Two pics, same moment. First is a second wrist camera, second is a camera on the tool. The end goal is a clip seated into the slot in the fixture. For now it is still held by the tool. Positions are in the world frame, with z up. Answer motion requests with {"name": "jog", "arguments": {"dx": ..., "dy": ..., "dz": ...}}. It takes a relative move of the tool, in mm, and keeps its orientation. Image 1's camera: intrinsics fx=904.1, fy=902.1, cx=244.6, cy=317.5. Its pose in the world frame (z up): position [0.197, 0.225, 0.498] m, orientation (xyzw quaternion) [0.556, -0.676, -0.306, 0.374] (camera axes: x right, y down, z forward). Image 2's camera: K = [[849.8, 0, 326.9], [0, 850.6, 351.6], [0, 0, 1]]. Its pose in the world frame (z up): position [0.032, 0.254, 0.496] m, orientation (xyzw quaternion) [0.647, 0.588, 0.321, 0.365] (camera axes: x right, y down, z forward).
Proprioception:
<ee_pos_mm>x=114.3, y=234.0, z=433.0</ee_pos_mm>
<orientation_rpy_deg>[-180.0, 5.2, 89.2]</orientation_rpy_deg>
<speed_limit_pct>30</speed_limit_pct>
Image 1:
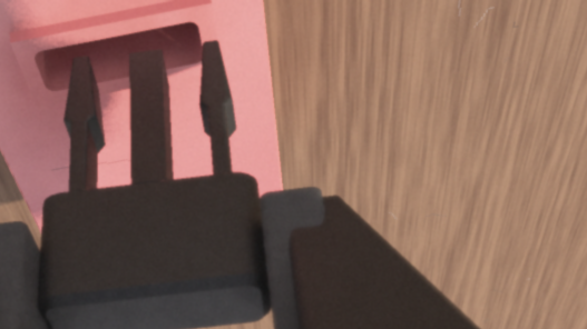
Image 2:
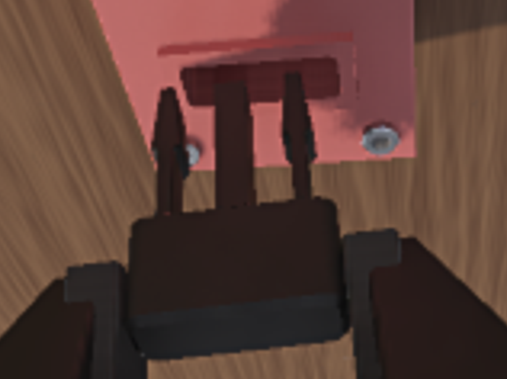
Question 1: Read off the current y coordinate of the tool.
234.0
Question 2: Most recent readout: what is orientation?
[-180.0, 5.2, 89.2]
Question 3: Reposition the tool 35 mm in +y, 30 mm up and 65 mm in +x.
{"name": "jog", "arguments": {"dx": 65.0, "dy": 35.0, "dz": 30.0}}
